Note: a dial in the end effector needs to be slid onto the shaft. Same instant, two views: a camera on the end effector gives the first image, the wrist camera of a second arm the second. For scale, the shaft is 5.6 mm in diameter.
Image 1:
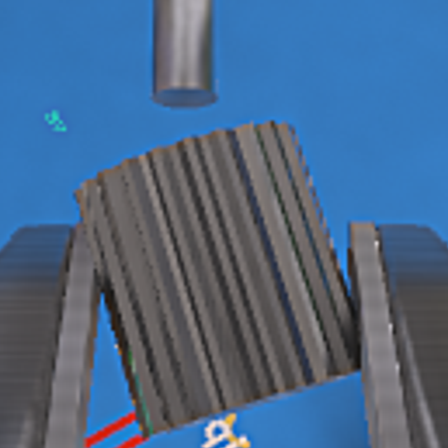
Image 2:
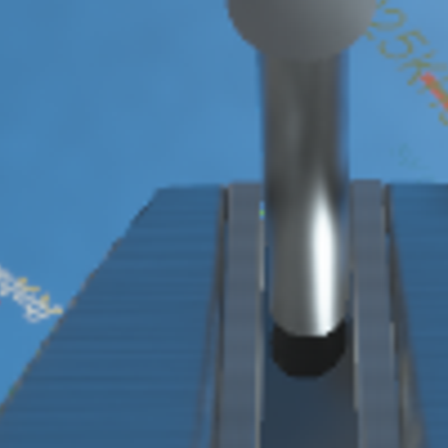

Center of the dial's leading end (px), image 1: (184, 161)
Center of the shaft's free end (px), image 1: (184, 98)
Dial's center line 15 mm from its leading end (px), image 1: (239, 342)
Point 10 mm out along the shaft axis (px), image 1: (184, 215)
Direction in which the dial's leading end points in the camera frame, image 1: [-0.28, -0.89, 0.37]
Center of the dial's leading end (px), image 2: (308, 339)
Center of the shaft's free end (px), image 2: (308, 300)
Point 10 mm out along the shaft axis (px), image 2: (309, 370)
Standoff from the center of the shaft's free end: 5 mm
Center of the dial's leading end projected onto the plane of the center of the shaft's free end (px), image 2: (307, 299)
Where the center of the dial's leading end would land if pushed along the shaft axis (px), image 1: (184, 98)

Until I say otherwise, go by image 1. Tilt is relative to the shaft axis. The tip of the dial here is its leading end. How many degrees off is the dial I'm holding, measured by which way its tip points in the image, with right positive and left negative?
-16.9°

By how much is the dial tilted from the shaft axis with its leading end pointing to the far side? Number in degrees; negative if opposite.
-5.5

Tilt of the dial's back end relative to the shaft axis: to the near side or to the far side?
Far side
